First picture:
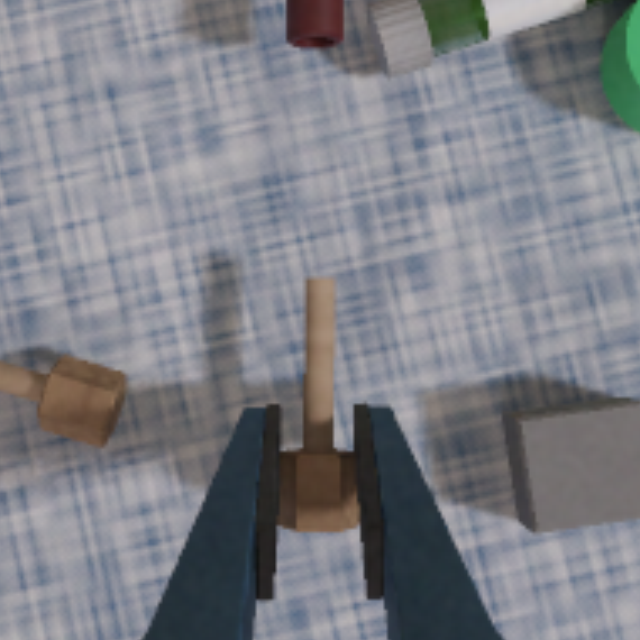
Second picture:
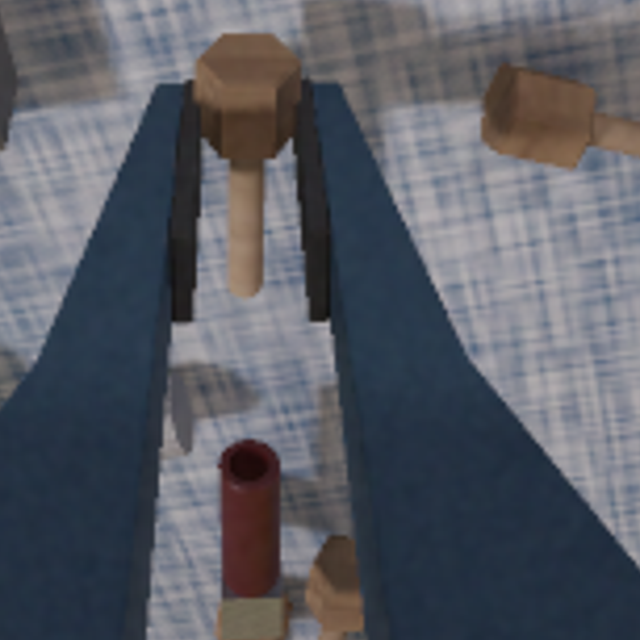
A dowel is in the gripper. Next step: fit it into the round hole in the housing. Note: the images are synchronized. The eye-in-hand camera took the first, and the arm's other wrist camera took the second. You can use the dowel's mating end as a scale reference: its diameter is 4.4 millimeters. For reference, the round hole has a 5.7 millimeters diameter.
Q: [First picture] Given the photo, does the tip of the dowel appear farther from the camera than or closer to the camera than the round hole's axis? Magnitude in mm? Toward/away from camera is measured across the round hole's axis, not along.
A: 1 mm farther
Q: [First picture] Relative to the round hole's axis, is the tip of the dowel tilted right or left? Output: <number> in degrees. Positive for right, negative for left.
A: 1
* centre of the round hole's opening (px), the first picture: [315, 42]
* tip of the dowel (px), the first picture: [319, 278]
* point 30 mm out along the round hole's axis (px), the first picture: [318, 245]
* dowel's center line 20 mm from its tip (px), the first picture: [318, 416]
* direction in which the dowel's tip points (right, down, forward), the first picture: [0.01, -1.00, 0.06]
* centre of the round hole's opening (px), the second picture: [249, 463]
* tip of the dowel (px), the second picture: [245, 284]
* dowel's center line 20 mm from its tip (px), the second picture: [246, 164]
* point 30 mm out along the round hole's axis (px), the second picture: [246, 314]
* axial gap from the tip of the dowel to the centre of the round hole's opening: 35 mm
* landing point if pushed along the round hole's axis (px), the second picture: [248, 460]
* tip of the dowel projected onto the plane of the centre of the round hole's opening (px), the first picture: [316, 43]
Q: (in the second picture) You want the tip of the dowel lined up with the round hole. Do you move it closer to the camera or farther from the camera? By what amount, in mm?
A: 1 mm closer
